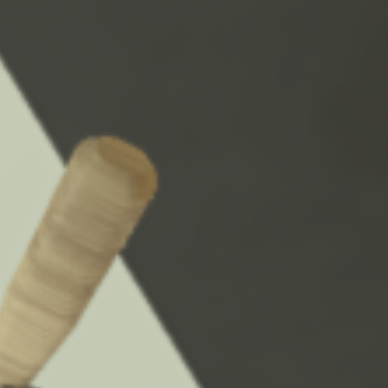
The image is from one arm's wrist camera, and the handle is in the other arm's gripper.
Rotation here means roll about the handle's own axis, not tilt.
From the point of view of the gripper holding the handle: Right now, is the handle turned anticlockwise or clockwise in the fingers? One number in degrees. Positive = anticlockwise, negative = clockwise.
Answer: 24
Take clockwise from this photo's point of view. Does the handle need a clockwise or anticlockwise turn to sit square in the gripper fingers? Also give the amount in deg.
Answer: 24 degrees anticlockwise
